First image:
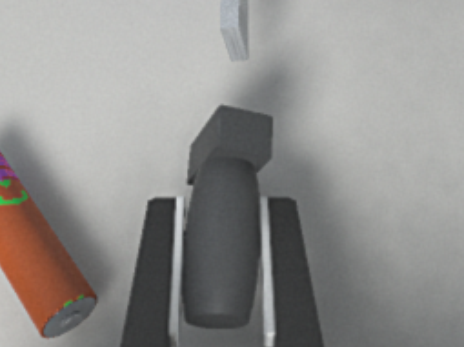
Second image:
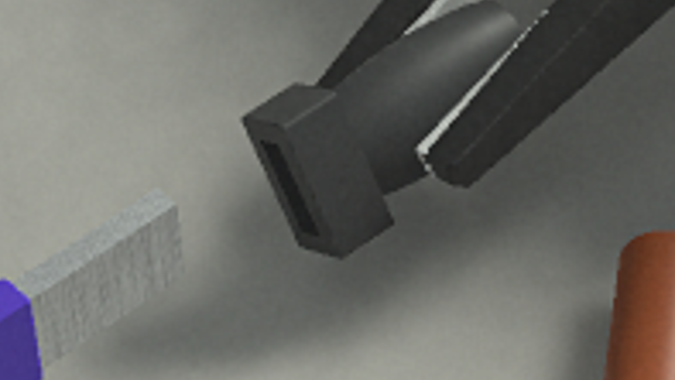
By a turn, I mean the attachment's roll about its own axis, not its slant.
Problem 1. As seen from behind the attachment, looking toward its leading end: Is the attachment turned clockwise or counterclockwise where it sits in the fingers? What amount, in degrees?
18.9° clockwise
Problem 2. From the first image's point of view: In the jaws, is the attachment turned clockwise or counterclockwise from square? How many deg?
18.9° clockwise
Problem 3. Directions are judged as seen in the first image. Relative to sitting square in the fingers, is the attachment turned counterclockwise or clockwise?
clockwise
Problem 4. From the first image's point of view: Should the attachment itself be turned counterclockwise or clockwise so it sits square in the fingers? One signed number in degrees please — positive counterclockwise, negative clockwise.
18.9
